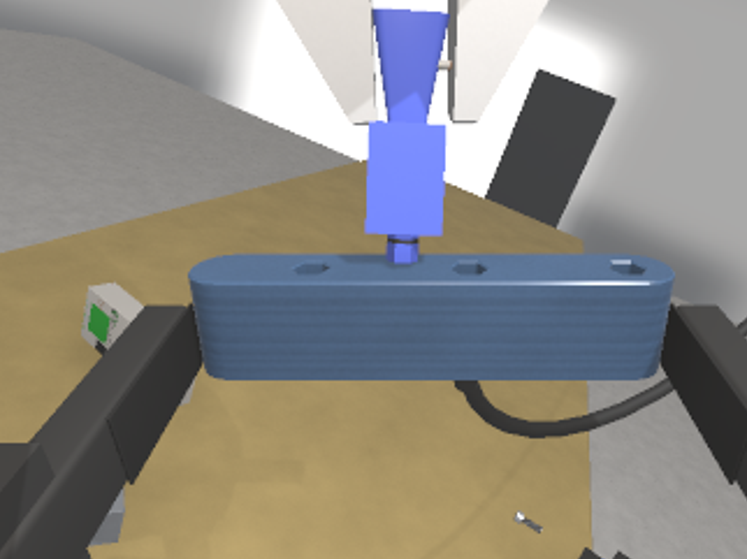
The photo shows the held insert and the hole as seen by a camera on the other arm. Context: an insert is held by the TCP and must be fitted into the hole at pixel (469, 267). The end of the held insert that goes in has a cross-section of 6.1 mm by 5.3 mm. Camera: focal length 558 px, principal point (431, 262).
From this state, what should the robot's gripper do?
Swing the insert's rear end 2° to the left and 14° toward the viewer, pivoting on its tip. Turn it 4° clockwise, as seen from its rear end. Move the insert 12.8 mm to the right and 1.2 mm toward the viewer. Then push it straight in.
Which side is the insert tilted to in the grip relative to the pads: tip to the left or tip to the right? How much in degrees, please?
Left, 4°
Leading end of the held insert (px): (402, 261)
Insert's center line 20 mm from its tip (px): (405, 155)
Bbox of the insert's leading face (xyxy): [387, 259, 417, 263]
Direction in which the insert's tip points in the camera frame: [-0.04, 0.99, 0.15]
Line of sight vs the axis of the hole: 68°
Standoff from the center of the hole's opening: 0.8 mm
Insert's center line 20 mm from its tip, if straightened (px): (399, 157)
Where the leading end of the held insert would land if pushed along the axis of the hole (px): (402, 265)
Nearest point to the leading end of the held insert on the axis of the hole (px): (469, 263)
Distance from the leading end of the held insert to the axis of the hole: 12.9 mm
